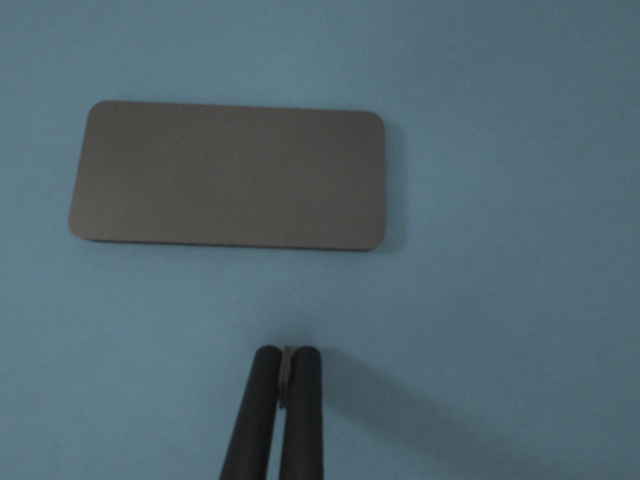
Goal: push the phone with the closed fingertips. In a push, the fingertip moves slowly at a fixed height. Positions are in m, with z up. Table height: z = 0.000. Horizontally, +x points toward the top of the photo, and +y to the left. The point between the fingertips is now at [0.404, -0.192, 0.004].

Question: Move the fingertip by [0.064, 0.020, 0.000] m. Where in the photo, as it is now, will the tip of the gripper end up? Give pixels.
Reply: [247, 208]

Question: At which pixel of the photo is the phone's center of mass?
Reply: [234, 175]

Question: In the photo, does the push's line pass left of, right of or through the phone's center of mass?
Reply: Through it

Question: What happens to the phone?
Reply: It slides along with almost no turn.
